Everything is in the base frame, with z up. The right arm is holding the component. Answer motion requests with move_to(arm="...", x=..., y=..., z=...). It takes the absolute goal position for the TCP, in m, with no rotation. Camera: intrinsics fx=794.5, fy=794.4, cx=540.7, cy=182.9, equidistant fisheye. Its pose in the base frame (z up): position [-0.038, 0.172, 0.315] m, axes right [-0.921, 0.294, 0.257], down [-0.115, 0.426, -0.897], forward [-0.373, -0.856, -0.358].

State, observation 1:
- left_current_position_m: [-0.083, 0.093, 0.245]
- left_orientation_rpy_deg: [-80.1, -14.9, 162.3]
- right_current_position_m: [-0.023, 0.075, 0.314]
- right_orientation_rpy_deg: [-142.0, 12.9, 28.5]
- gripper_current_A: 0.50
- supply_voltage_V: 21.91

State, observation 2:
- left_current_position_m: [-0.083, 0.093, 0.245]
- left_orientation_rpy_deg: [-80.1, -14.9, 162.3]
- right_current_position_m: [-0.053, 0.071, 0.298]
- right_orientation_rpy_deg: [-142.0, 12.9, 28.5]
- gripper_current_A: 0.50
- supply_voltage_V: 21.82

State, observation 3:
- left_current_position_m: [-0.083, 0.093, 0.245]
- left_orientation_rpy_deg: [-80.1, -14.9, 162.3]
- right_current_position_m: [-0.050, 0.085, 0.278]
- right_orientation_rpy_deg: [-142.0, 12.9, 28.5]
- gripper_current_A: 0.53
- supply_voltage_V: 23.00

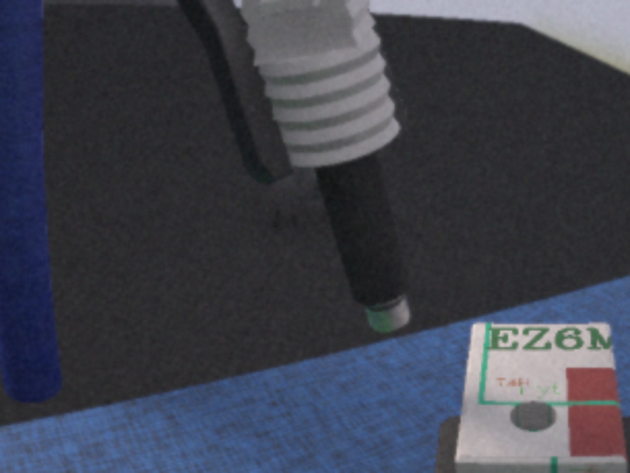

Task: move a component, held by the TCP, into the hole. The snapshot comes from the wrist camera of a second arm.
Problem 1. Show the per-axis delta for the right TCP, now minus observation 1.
[-0.027, 0.010, -0.036]
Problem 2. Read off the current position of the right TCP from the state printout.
[-0.050, 0.085, 0.278]
